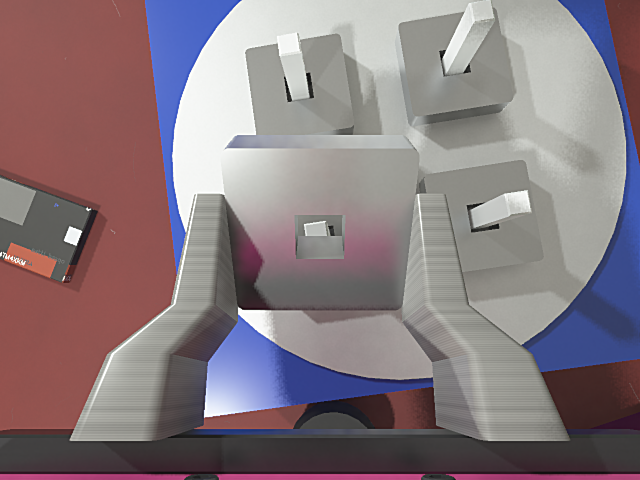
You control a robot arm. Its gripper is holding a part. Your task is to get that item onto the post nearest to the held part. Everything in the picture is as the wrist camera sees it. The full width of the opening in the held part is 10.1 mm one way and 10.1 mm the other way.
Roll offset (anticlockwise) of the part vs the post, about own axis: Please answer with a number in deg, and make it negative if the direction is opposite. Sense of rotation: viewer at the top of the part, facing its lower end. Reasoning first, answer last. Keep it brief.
Across its lower end, its midline runs from [238, 216] to [401, 216]
Matched to the post, that would run from [240, 227] to [401, 204]
So it's rolled about 9° clockwise
So: -9
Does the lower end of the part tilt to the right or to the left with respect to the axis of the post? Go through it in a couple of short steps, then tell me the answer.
Lower end at [319, 216]
10 mm back along its center line: [319, 236]
If it were straight, that would be at [317, 209]
The difference has a component of 2.1 px to the right
At about 4.91 px/mm, that's 2.1 / 4.91 = 0.4 mm
Its top leans asin(0.4 / 10) = 2° that way, so its lower end points to the left
So: left
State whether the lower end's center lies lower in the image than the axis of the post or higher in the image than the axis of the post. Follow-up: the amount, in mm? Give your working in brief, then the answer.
Lower end at [319, 216], post at [316, 233]
Gap along the axis ≈ 27.0 mm
Pushed straight on, it lands at [324, 228]
Its miss has a component of 4.8 px toward the top of the picture
Scale that way ≈ 3.41 px/mm
Offset = 4.8 / 3.41 = 1.4 mm
So: higher, 1.4 mm
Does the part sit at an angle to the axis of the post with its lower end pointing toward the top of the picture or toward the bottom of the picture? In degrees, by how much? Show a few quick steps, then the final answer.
Lower end at [319, 216]
10 mm back along its center line: [319, 236]
If it were straight, that would be at [317, 209]
The difference has a component of 26.0 px toward the bottom of the picture
At about 4.89 px/mm, that's 26.0 / 4.89 = 5.3 mm
Its top leans asin(5.3 / 10) = 32° that way, so its lower end points toward the top of the picture
So: up, 32°
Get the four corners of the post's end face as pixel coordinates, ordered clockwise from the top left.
[305, 225], [324, 222], [327, 241], [308, 244]
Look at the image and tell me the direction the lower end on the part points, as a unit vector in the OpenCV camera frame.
[0.00, -0.47, 0.88]
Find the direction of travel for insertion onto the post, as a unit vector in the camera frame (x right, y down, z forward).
[0.05, 0.08, 1.00]
